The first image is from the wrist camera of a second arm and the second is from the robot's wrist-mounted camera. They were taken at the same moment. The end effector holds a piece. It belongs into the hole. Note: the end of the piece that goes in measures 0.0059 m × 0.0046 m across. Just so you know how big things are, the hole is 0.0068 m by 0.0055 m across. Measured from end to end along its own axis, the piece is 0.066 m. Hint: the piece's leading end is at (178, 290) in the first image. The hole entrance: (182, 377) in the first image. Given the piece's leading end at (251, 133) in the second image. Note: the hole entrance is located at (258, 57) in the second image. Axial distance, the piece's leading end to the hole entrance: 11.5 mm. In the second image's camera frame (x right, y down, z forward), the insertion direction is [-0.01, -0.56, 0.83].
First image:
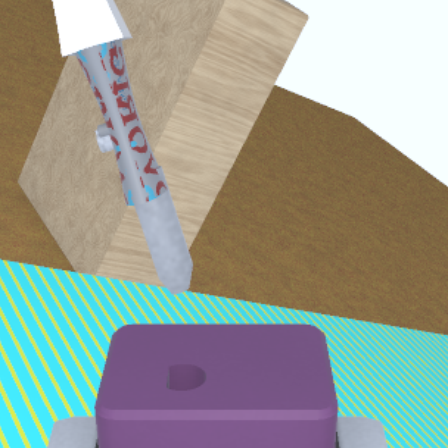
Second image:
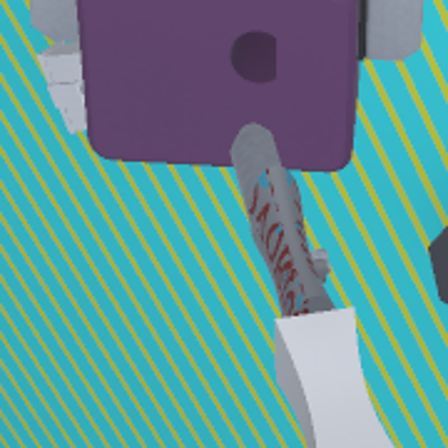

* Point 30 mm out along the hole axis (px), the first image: (174, 173)
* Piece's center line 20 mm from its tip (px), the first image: (132, 149)
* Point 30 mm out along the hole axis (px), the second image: (228, 181)
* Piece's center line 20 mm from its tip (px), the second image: (287, 252)
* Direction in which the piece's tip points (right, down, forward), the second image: [-0.28, -0.70, 0.65]
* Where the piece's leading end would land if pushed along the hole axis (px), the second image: (261, 89)
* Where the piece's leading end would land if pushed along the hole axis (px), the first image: (181, 360)
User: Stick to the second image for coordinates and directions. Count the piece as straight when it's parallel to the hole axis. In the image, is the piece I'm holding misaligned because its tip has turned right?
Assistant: No
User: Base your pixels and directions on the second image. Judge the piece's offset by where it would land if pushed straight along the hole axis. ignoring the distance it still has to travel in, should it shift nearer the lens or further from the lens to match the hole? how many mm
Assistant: nearer the lens, 4.0 mm
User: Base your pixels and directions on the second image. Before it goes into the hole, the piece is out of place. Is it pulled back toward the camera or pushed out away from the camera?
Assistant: Pushed out
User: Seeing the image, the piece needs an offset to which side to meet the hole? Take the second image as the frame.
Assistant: The left
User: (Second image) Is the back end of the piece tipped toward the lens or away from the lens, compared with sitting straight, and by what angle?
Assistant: Away from the lens, 7.9°
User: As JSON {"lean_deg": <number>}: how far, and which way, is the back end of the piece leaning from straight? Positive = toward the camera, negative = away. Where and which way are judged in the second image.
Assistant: {"lean_deg": -7.9}
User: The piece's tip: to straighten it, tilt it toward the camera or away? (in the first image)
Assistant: Away, by 12.8°.
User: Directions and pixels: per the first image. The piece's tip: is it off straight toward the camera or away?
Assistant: Toward, by 12.8°.
